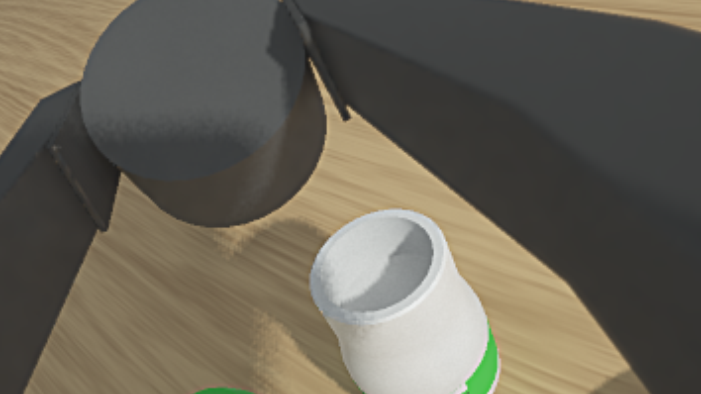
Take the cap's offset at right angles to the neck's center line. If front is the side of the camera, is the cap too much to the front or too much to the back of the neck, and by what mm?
Too much to the back, 3.4 mm.
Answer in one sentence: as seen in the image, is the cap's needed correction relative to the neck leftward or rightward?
Its needed correction is rightward.
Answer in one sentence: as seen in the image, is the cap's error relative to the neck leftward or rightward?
Its error is leftward.
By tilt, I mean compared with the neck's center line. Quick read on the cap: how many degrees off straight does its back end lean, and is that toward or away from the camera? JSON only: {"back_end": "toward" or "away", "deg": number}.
{"back_end": "toward", "deg": 26}
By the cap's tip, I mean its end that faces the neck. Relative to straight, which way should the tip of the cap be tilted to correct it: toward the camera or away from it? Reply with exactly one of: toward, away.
toward
